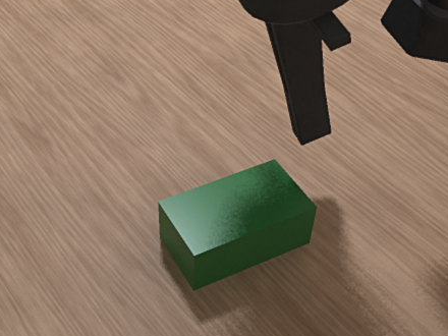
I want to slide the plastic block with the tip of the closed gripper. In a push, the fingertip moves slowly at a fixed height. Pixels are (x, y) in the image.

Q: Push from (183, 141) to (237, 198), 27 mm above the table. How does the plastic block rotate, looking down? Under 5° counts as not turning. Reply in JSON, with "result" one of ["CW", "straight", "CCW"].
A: {"result": "CW"}
